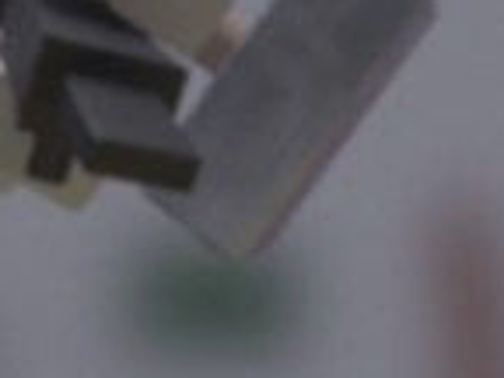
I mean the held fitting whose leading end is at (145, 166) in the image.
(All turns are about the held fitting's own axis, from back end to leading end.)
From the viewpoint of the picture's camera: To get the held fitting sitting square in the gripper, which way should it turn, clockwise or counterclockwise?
Clockwise
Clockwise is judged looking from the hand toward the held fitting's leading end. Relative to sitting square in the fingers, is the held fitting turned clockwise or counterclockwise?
Clockwise
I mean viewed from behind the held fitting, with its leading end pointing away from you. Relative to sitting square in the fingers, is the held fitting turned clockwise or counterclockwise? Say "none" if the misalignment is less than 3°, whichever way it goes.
Clockwise
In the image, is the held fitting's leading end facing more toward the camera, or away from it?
Toward
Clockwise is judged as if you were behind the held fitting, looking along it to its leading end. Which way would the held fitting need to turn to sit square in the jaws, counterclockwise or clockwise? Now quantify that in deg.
Counterclockwise, 19°
